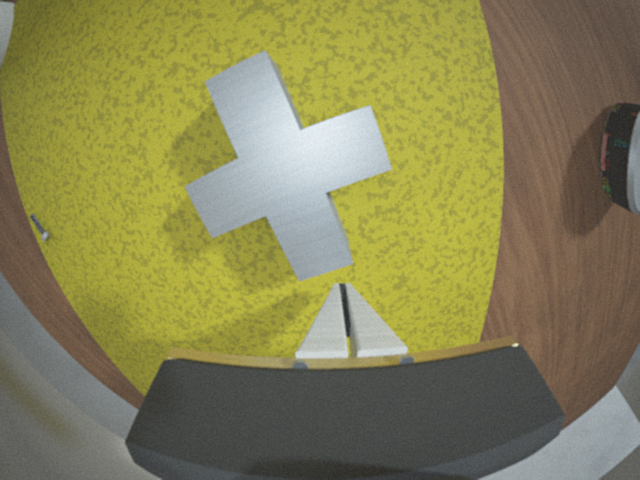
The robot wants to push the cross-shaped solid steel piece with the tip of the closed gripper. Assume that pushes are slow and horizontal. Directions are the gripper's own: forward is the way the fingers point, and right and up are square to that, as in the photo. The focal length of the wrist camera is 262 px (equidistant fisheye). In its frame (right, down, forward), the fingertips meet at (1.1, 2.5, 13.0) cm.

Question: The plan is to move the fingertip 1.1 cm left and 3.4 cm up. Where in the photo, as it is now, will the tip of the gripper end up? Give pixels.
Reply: (318, 226)

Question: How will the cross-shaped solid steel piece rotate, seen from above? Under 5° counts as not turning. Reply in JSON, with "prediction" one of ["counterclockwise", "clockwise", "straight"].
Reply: {"prediction": "straight"}
